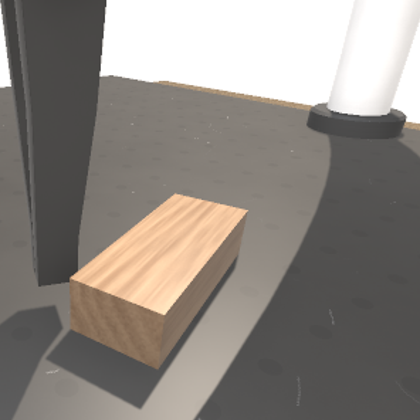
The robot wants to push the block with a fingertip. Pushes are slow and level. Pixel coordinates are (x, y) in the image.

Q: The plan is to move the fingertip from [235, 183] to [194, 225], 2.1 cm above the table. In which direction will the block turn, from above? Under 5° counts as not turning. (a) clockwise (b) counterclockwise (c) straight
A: c
